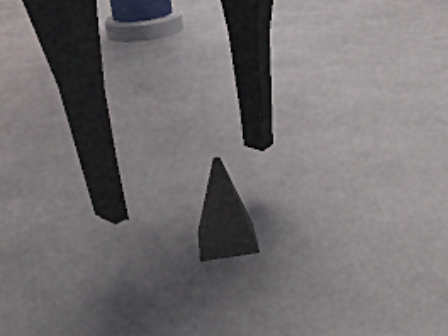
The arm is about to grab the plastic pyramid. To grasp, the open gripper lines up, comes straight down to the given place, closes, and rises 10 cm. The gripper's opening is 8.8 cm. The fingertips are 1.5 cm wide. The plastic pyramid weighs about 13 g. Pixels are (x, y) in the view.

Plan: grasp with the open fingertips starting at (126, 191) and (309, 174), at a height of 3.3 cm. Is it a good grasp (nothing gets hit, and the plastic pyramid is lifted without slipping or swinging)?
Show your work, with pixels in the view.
Way in: clear.
The fingers overlap it by 1.3 cm from their tips.
Width at the pads: 1.0 cm
Once gripped, the pads press on it about 15° from head-on.
Weight: about 13 g
Center of mass: (224, 219), 0.0 cm horizontally from the middle of where it's gripped
The pads can hold that.
Answer: Yes.
